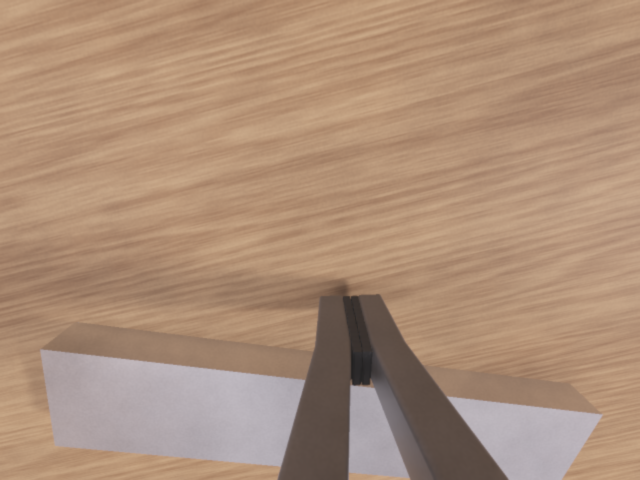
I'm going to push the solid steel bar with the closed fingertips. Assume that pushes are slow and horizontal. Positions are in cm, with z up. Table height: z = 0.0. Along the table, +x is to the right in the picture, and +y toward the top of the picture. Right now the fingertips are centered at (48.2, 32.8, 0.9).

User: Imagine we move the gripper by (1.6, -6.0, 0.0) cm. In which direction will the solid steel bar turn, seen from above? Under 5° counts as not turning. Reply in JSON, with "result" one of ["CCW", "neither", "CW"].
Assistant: {"result": "CW"}

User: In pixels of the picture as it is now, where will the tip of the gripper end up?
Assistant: (382, 432)

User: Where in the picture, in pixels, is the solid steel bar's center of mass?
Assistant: (331, 412)

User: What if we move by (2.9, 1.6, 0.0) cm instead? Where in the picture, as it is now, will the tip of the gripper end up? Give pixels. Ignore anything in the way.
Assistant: (437, 267)

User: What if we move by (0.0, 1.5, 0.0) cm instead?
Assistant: (352, 271)
